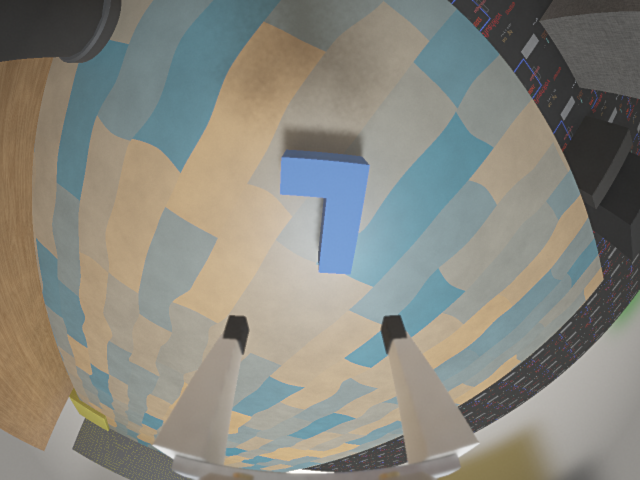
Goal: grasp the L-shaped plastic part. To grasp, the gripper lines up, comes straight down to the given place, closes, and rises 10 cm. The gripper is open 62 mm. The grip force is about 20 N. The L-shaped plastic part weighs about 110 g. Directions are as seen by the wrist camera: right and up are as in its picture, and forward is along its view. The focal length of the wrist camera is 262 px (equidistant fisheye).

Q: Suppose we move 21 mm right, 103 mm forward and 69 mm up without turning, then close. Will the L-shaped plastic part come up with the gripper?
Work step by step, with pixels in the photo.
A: Open fingertips: (305, 203) and (378, 204)
Their height above the table: 15 mm
Way in: clear.
The fingers overlap it by 18 mm from their tips.
Width at the pads: 28 mm
Once gripped, the pads press on it about 5° from head-on.
Weight: about 110 g
Center of mass: (331, 204), 9 mm horizontally from the middle of where it's gripped
The pads can hold that.
Answer: Yes
